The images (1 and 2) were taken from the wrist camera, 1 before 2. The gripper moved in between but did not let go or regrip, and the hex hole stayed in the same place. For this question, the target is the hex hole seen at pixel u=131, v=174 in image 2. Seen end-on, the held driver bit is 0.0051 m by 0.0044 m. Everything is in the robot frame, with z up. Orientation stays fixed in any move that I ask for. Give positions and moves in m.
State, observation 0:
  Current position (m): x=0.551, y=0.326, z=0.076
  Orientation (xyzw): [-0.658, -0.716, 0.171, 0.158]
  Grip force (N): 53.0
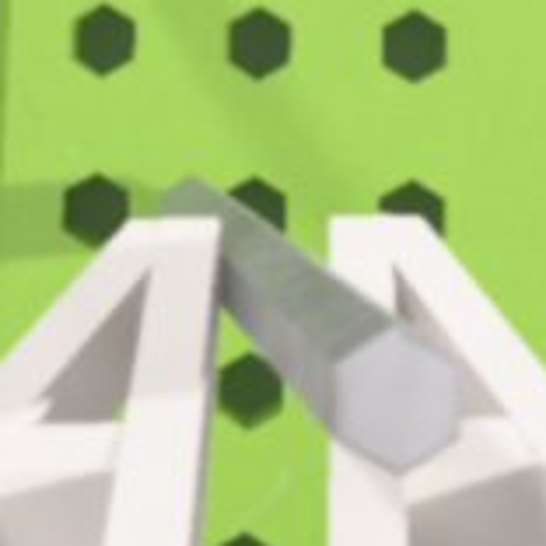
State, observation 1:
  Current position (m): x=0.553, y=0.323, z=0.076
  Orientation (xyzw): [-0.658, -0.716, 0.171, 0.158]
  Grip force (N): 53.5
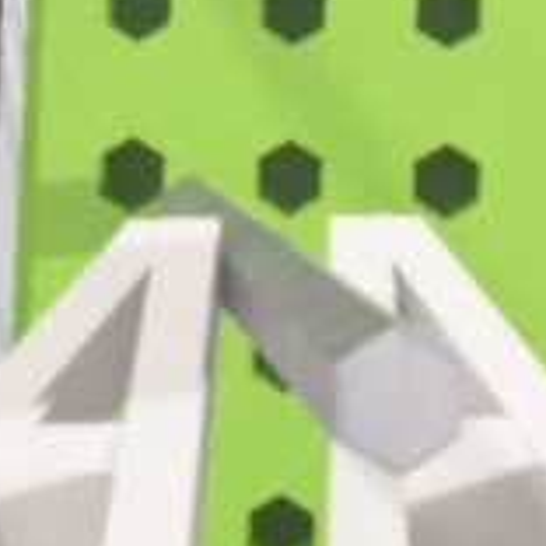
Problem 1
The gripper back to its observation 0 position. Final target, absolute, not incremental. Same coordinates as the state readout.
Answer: x=0.551, y=0.326, z=0.076
